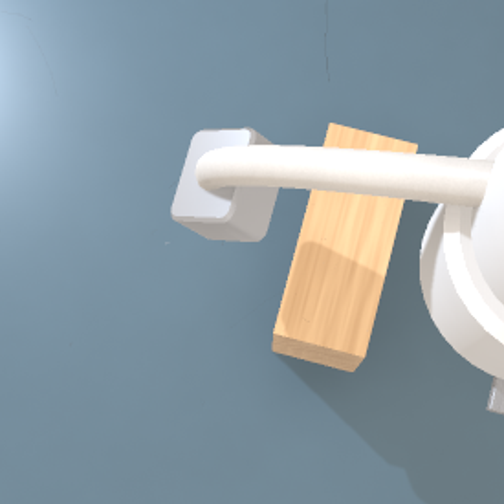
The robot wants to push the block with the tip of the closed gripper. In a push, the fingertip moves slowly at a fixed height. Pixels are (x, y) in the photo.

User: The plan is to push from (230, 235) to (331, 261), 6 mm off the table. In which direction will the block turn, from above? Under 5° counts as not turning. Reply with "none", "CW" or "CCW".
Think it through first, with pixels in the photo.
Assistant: In the photo, it goes mostly right.
The center of mass is at (341, 252). Projected to the push's height, it's at (338, 263).
The push's line passes through the center of mass.
Pushing right, through the center of mass, slides it with almost no turn.
Answer: none
